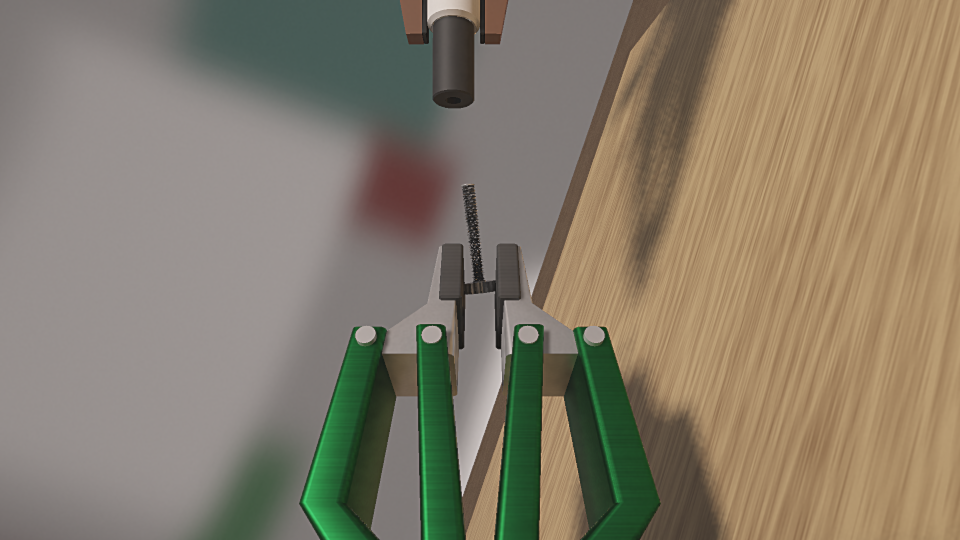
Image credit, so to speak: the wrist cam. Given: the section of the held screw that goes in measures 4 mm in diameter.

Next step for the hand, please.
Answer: Swing the held screw's rear end 7 deg left and 5 deg to the near side, pivoting on its leading end. Move the held screw 0.0041 m left and 0.0069 m to the near side. Then push it straight in.

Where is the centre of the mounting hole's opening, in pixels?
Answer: (453, 100)

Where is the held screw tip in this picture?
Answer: (467, 184)

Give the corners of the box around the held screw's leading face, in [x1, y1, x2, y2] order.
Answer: [461, 183, 474, 185]

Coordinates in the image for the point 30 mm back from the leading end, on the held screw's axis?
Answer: (479, 288)

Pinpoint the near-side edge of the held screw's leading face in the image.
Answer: (468, 183)

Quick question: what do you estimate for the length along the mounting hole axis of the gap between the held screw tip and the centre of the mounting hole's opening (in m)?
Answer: 0.0217 m

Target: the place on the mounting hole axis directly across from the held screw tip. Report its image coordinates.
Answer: (453, 177)

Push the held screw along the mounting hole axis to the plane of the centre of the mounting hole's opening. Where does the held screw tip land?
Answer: (468, 111)
